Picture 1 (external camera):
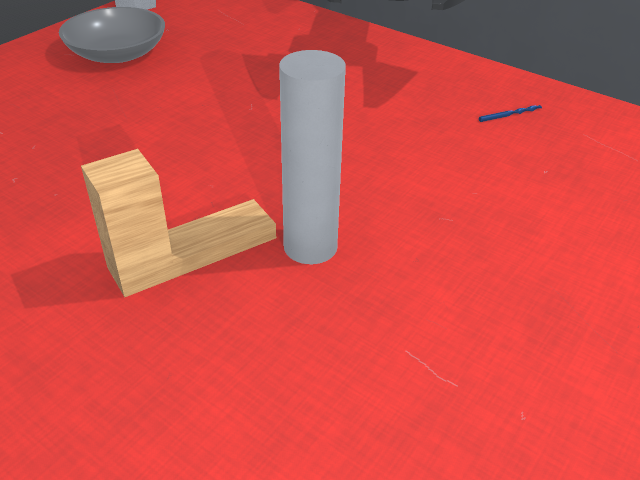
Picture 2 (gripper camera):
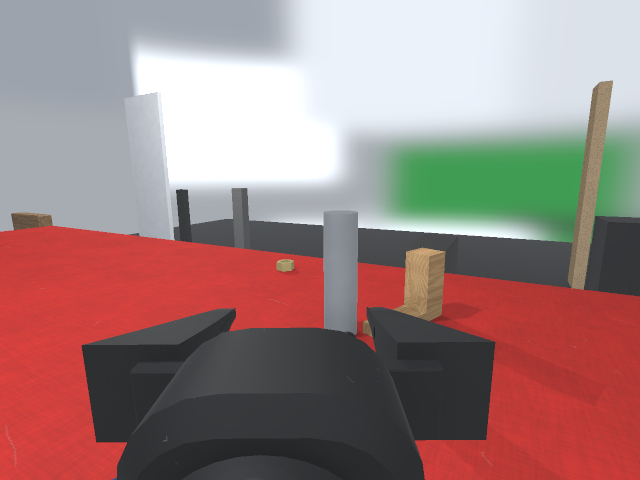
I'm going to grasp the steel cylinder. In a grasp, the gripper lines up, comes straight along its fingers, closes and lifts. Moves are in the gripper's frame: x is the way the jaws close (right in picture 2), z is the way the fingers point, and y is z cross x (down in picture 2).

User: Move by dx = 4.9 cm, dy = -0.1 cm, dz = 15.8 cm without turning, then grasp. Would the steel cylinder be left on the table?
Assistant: Yes

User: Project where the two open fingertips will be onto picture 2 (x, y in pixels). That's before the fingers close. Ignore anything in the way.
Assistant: (329, 244) and (396, 243)

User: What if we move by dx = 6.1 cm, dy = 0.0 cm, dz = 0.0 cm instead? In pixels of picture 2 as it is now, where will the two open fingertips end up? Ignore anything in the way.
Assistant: (361, 311) and (492, 310)

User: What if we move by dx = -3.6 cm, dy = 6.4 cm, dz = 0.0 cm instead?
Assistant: (172, 429) and (293, 428)
